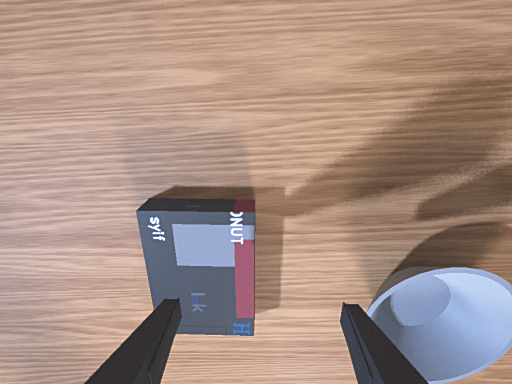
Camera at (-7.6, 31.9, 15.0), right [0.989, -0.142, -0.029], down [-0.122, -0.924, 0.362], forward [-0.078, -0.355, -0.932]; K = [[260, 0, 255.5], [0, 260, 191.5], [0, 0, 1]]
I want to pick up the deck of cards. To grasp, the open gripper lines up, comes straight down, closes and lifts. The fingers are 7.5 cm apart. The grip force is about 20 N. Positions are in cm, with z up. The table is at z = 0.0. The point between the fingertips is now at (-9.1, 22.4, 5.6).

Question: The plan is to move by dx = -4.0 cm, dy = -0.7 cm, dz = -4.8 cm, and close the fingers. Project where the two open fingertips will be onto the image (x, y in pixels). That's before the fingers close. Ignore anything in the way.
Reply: (147, 264) and (260, 267)

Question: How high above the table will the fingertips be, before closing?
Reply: 0.8 cm

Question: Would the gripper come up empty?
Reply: No.
